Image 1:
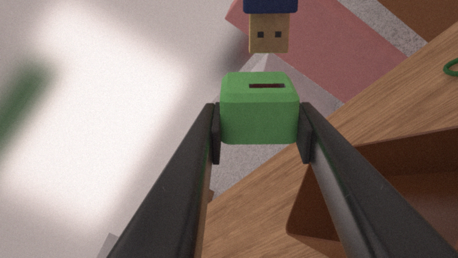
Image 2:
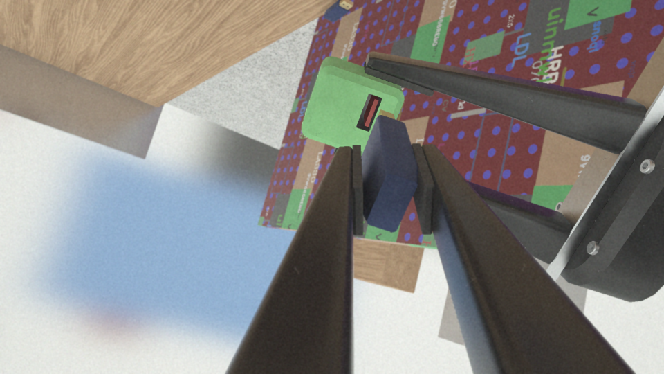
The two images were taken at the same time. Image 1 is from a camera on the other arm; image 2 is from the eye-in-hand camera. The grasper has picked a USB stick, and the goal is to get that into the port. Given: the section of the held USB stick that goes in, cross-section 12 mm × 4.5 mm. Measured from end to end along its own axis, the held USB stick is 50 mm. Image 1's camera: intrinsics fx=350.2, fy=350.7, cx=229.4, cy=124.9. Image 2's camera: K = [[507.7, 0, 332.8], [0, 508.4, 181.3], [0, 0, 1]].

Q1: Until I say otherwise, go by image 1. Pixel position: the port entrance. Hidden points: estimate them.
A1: (267, 85)
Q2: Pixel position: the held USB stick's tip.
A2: (268, 51)
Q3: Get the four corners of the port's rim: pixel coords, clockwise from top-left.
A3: (248, 83), (284, 83), (286, 87), (249, 88)
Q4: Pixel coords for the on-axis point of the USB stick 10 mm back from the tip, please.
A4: (269, 18)
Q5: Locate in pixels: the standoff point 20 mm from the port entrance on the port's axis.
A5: (268, 24)
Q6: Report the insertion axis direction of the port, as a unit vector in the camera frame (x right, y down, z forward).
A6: [0.02, 0.91, 0.41]
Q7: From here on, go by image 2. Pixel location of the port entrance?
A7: (369, 112)
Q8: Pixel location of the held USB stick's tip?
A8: (380, 129)
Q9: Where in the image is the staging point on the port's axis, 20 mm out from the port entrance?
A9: (371, 133)
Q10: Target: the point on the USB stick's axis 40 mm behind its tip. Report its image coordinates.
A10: (388, 185)
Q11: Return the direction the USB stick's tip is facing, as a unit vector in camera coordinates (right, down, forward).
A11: [0.03, -0.42, 0.91]
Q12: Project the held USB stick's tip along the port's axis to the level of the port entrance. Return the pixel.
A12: (378, 116)
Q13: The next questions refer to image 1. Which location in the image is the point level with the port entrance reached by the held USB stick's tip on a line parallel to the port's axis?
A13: (267, 88)
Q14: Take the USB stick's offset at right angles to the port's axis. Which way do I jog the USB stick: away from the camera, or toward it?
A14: away
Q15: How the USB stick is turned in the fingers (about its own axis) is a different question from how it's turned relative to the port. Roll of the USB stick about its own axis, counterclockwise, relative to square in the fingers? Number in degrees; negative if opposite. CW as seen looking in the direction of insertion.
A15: -21
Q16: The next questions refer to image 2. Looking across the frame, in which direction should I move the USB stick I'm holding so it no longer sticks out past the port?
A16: To the left.
